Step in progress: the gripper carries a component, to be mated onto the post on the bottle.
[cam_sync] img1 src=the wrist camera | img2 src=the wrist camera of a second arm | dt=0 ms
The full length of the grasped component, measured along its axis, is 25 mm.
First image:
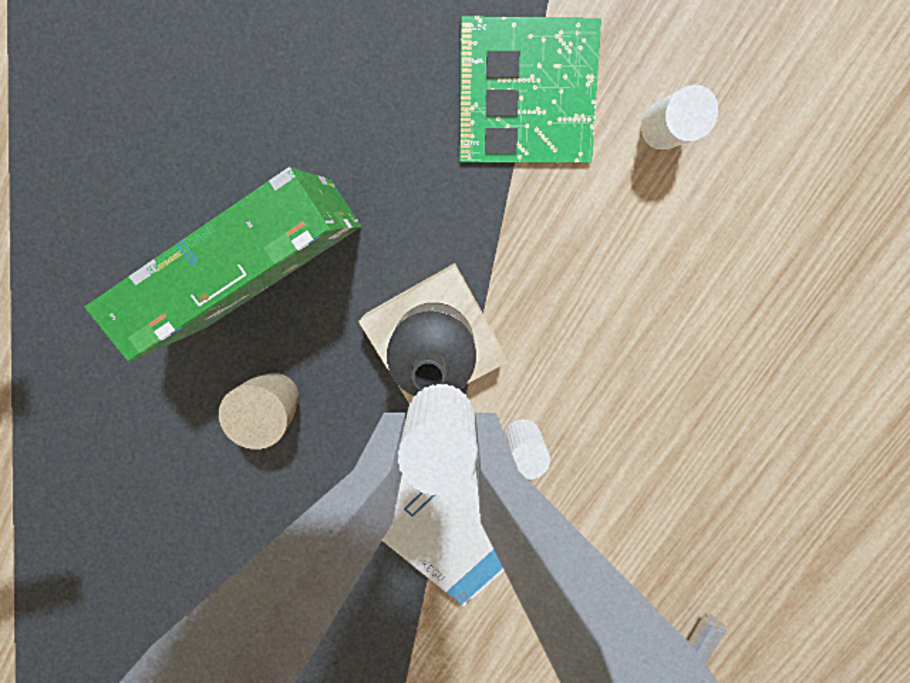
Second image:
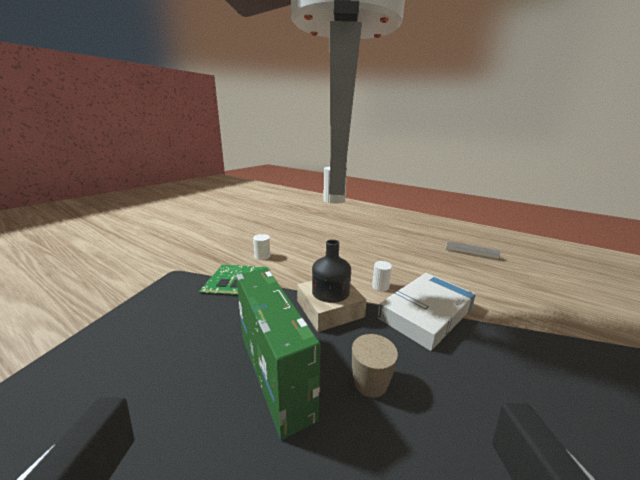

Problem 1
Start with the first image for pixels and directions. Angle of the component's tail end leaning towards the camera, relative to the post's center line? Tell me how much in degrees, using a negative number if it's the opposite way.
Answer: 1
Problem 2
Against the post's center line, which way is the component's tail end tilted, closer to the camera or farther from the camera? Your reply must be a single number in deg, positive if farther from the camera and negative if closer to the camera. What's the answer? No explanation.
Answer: -1
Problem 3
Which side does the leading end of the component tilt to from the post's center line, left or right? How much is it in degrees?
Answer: 0°
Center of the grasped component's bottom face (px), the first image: (440, 415)
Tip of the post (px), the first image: (428, 376)
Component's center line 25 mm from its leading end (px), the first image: (438, 458)
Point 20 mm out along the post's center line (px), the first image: (424, 398)
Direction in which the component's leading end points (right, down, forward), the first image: [-0.01, -0.22, 0.98]
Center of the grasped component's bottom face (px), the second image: (334, 200)
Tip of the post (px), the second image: (332, 241)
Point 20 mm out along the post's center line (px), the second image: (333, 218)
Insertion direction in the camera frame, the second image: [-0.03, 0.93, 0.38]
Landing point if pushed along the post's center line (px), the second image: (333, 239)
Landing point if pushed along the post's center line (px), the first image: (443, 376)
